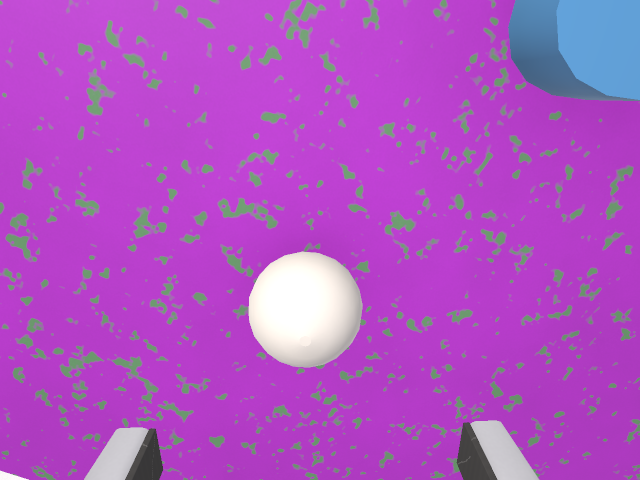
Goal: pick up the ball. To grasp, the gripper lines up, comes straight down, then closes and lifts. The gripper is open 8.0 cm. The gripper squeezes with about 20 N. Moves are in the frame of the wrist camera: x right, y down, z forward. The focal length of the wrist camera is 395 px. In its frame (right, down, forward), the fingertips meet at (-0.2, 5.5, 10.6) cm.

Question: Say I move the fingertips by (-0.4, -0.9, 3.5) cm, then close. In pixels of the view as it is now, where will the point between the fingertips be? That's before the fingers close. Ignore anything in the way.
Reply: (301, 369)

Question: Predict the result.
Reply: It slips out as the fingers close.

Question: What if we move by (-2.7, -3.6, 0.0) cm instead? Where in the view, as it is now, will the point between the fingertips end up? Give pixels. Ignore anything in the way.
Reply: (208, 309)

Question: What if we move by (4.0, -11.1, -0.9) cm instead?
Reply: (474, 10)
